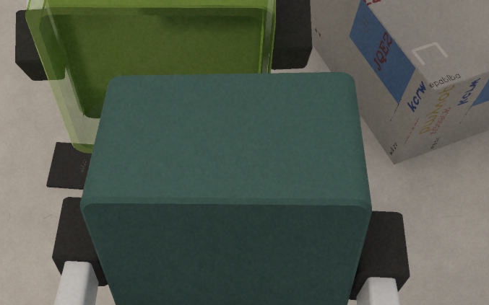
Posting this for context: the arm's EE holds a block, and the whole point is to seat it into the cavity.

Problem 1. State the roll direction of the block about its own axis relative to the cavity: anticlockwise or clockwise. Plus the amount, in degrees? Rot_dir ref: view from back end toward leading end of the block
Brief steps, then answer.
Across its leading end, its midline runs from (129, 156) to (338, 156)
Matched to the cavity, that would run from (128, 153) to (337, 159)
So it's rolled about 2° anticlockwise
Answer: anticlockwise, 2°

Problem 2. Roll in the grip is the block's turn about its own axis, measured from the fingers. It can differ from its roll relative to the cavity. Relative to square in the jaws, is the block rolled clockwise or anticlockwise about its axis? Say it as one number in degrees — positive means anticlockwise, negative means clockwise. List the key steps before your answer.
Across its leading end, its midline runs from (129, 156) to (338, 156)
Square in the fingers, that would run from (128, 151) to (336, 161)
So it's rolled about 4° anticlockwise
Answer: +4

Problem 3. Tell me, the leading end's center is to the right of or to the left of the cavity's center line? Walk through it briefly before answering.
Leading end at (231, 156), cavity at (158, 92)
Gap along the axis ≈ 21.6 mm
Pushed straight in, it lands at (233, 88)
Its miss has a component of 74.8 px to the right
Scale that way ≈ 3.81 px/mm
Offset = 74.8 / 3.81 = 19.6 mm
Answer: right

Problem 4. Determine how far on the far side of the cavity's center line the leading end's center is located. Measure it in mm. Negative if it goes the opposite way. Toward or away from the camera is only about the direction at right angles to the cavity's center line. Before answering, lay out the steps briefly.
Leading end at (231, 156), cavity at (158, 92)
Gap along the axis ≈ 21.6 mm
Pushed straight in, it lands at (233, 88)
Its miss has a component of 10.6 px nearer to the camera
Scale that way ≈ 2.55 px/mm
Offset = 10.6 / 2.55 = 4.2 mm
Answer: -4.2

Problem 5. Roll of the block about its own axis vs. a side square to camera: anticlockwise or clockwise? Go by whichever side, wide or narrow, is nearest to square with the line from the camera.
anticlockwise

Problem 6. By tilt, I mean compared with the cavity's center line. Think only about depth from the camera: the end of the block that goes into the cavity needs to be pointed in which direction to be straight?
Toward the camera

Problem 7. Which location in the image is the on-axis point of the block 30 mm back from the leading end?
(226, 260)

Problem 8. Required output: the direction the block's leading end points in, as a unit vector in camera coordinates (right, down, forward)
[0.08, -0.80, 0.60]
